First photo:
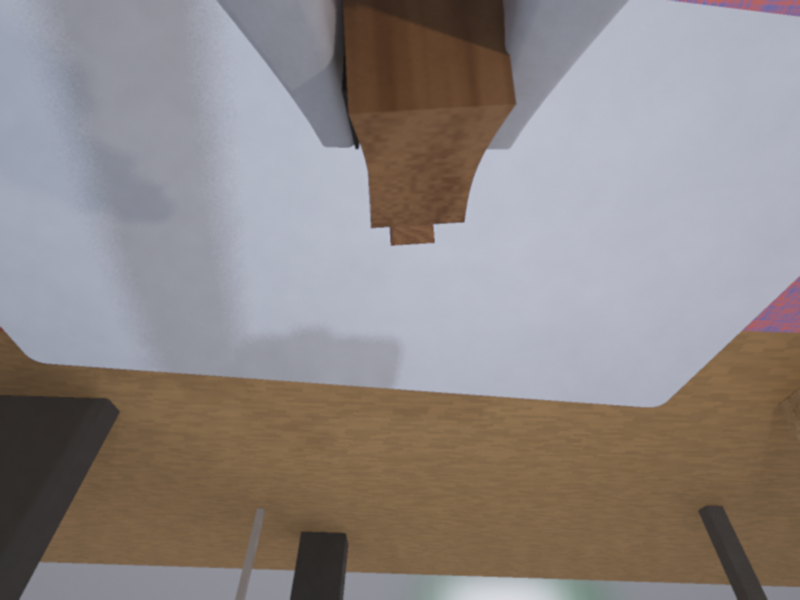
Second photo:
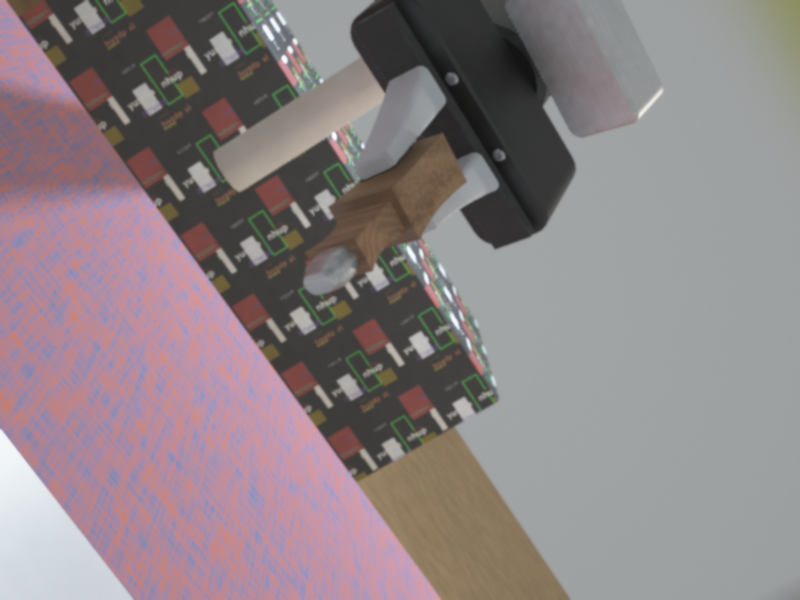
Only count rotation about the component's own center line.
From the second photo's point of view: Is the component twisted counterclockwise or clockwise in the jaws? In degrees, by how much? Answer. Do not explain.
clockwise, 5.4 deg

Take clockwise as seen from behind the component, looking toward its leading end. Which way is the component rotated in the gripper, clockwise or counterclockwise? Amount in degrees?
counterclockwise, 5.4 deg

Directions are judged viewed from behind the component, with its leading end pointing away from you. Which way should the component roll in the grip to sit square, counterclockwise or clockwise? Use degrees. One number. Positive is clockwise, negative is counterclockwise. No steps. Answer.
5.4
